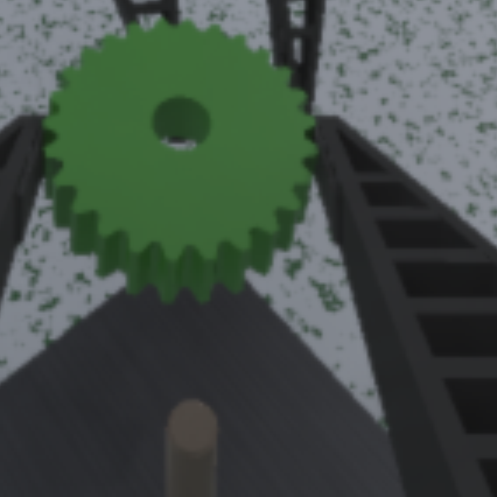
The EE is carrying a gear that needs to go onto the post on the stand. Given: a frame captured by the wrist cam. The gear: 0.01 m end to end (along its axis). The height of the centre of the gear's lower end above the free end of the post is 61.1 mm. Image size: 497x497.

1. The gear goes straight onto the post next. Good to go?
No. Tilt the gear's tail end 3 deg to the left and 5 deg further from the camera, pivoting on its leading end. Move the gear 4.3 mm to the right and 5.9 mm nearer to the camera. Then push it straight on.
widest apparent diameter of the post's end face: 49 px
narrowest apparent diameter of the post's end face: 43 px
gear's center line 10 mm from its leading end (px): [181, 123]
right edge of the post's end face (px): [214, 427]
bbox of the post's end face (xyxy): [171, 402, 214, 451]
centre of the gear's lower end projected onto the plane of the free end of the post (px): [171, 391]
